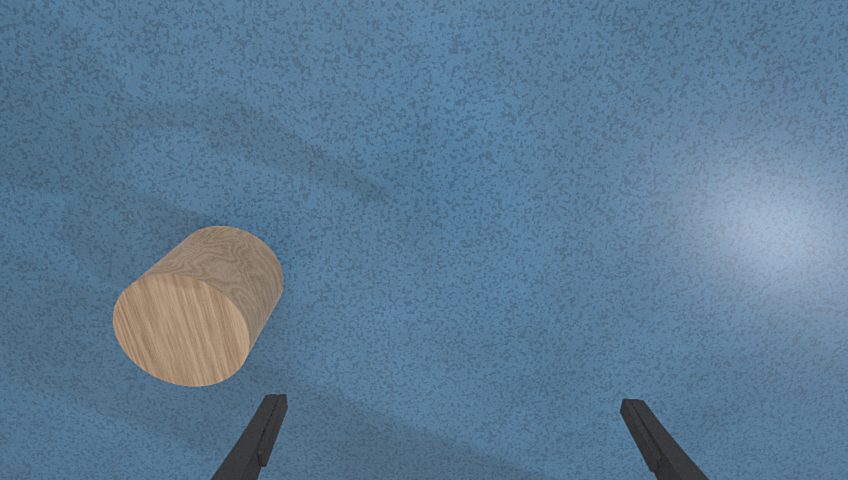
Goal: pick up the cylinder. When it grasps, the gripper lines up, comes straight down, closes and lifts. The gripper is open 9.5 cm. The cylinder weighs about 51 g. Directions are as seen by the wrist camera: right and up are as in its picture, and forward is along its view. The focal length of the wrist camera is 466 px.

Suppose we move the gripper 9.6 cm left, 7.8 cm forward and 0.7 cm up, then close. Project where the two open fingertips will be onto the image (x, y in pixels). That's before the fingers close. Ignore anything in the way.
(125, 325) and (335, 328)

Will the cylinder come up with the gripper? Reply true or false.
false

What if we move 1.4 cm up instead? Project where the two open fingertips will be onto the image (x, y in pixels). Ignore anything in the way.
(287, 352) and (620, 357)

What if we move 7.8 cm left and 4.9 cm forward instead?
(124, 357) and (367, 360)

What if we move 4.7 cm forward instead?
(323, 358) and (569, 361)

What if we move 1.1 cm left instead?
(247, 400) and (580, 404)

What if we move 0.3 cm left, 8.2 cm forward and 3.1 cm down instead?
(333, 406) and (538, 409)

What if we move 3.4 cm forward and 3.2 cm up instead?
(315, 276) and (580, 280)

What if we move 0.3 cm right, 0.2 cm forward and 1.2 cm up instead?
(300, 357) and (629, 361)
